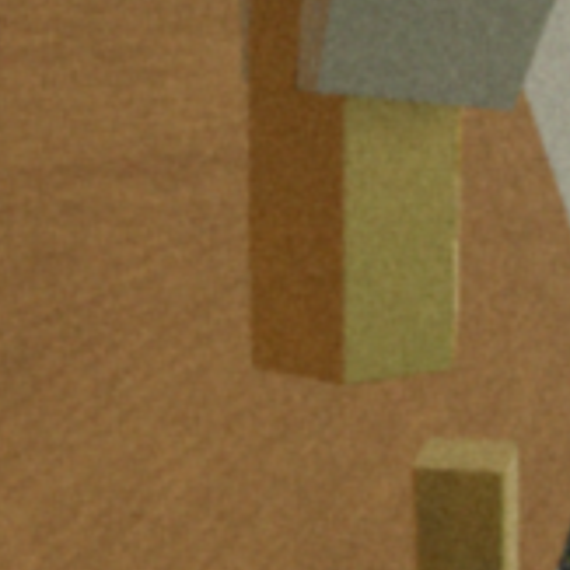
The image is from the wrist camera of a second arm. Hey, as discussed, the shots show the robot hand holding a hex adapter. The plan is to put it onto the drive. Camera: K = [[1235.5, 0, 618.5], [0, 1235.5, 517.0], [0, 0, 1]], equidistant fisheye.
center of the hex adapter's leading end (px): [357, 356]
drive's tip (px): [466, 453]
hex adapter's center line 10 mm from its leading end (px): [358, 197]
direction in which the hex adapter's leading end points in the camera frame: [-0.05, 0.93, 0.37]
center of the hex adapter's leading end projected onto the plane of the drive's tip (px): [361, 472]
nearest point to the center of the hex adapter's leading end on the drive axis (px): [465, 342]
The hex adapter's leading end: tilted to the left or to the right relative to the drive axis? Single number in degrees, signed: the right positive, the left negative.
-1.1
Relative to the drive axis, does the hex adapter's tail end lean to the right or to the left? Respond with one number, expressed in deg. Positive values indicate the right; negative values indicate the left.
1.1
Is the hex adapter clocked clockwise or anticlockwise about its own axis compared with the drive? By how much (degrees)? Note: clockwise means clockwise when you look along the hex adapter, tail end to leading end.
8.9° anticlockwise
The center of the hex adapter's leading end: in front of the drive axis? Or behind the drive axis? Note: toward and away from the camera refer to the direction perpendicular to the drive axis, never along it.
in front
